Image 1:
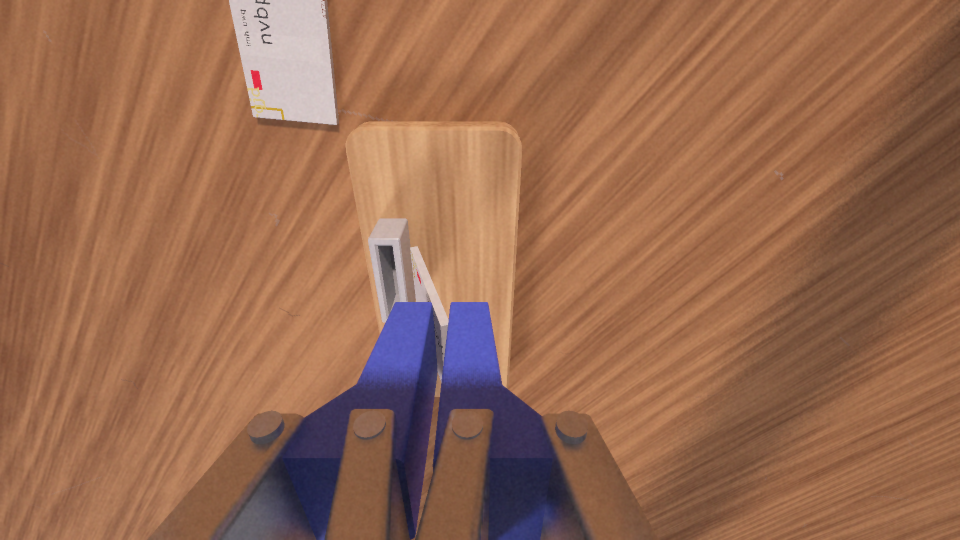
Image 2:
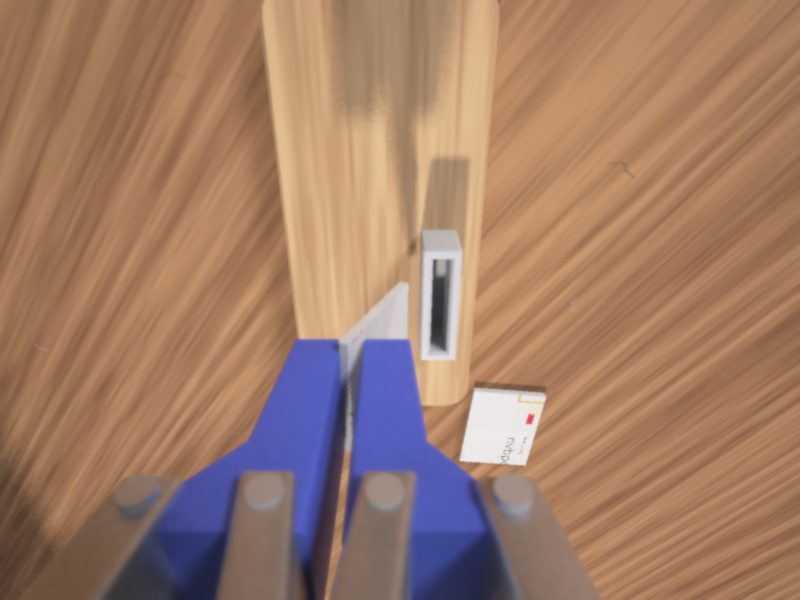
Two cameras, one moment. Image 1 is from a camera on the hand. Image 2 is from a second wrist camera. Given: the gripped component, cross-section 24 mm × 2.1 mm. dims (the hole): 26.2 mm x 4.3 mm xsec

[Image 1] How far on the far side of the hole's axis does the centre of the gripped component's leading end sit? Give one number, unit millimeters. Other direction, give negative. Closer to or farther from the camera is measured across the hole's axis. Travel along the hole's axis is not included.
-6

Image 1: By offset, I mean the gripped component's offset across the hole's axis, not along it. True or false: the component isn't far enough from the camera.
True

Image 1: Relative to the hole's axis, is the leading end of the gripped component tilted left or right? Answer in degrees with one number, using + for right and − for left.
-20.6

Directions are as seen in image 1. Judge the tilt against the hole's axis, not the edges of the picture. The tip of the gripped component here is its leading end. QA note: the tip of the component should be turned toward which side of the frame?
Right
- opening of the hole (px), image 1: (390, 284)
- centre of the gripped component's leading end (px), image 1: (417, 280)
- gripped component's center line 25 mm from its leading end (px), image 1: (439, 340)
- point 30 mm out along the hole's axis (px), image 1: (365, 354)
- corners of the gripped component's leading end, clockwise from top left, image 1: (409, 247), (417, 245), (423, 309), (417, 311)
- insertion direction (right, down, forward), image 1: [0.00, -0.53, 0.85]
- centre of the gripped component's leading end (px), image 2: (403, 327)
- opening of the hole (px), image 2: (440, 309)
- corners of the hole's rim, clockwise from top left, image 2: (433, 260), (451, 260), (446, 353), (429, 353)
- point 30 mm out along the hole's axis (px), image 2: (451, 386)
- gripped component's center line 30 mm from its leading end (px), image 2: (350, 394)
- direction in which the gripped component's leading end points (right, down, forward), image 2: [0.34, -0.37, 0.87]
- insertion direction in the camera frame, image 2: [0.00, -0.47, 0.88]
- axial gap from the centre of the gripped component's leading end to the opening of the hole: 3 mm
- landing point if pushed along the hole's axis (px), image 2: (403, 321)
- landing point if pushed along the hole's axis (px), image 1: (418, 274)

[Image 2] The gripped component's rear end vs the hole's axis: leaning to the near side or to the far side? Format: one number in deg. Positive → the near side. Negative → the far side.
+7.1

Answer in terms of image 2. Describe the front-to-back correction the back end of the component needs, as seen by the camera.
Leaning away from the camera
